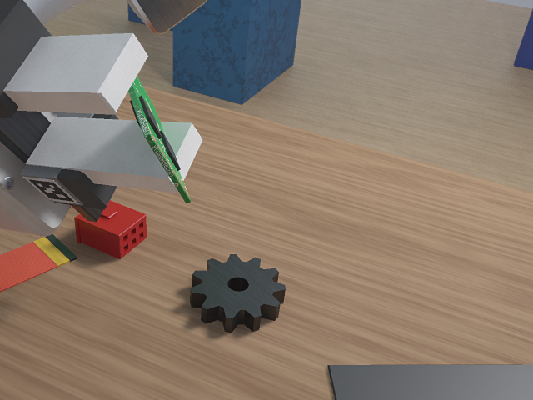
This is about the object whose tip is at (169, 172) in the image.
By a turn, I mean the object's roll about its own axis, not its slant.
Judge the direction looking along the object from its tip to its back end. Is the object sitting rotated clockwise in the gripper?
yes
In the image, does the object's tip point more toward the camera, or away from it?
toward
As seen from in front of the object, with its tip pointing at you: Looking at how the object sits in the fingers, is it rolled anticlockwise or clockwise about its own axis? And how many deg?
5° clockwise
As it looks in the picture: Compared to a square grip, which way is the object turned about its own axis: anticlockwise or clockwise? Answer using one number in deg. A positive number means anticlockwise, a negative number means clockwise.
-5
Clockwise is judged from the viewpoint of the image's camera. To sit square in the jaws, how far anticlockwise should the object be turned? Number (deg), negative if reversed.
+5
